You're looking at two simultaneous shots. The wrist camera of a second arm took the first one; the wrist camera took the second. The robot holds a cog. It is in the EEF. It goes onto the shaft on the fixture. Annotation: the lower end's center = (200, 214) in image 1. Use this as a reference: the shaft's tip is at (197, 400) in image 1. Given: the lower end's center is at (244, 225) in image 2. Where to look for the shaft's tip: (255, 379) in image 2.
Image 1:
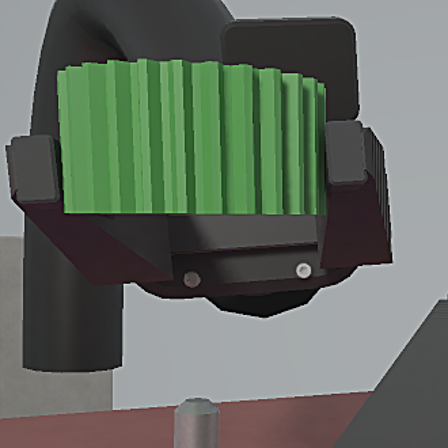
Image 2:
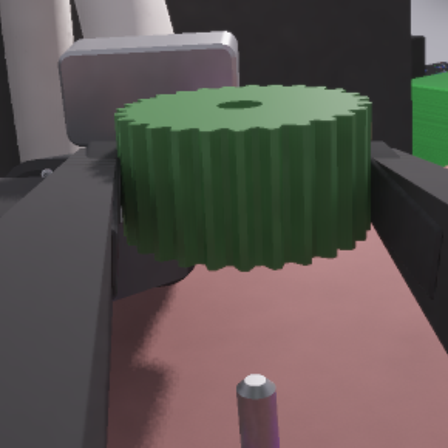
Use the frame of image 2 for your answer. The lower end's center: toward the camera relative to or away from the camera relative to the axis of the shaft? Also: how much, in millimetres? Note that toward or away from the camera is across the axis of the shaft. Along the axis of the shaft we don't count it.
toward, 1.5 mm
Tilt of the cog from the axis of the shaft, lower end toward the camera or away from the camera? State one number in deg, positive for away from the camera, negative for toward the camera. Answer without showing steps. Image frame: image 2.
-1
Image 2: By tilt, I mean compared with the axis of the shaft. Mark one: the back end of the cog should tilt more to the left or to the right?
left
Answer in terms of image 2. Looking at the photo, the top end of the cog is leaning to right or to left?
right
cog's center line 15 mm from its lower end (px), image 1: (198, 125)
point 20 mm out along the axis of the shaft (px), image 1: (198, 285)
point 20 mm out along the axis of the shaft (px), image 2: (247, 284)
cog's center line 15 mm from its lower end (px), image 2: (241, 143)
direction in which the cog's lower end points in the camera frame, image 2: [0.07, 0.96, 0.25]
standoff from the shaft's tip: 32.1 mm
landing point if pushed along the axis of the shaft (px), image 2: (256, 384)
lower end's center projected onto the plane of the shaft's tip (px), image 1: (198, 398)
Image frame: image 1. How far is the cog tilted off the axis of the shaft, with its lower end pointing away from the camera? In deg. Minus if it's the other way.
1
